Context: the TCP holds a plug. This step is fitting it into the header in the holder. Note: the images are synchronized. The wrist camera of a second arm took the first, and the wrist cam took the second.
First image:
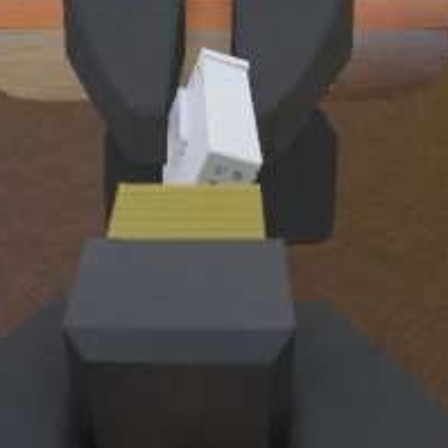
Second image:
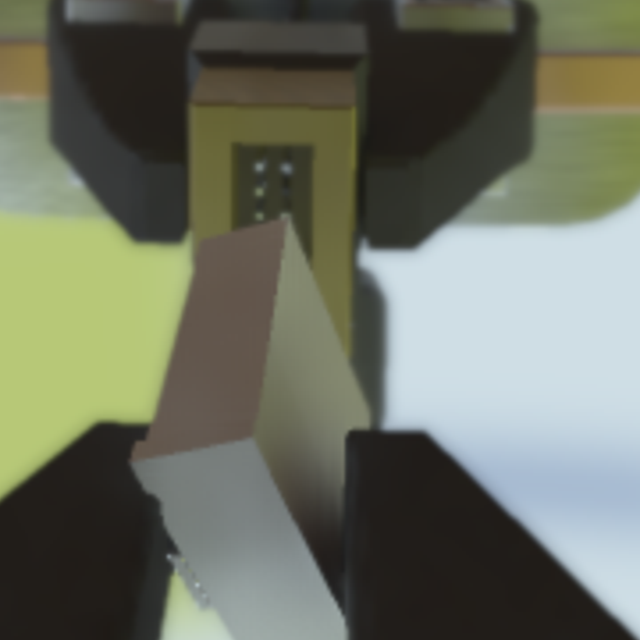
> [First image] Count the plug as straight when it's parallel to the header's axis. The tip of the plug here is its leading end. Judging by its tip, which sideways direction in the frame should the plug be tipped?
Left

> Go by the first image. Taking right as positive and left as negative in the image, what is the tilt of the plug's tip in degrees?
3°

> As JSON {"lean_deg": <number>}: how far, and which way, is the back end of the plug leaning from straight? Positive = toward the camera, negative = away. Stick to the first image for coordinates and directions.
{"lean_deg": 8}

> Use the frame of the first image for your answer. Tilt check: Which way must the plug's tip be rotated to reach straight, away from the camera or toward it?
The tip must be rotated 8° toward the camera.

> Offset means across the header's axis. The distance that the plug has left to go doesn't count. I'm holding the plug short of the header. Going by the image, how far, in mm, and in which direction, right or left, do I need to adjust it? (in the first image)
2 mm, left

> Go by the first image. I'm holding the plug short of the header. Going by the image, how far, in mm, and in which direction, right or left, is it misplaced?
2 mm, right

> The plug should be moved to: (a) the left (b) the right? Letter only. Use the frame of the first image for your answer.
a
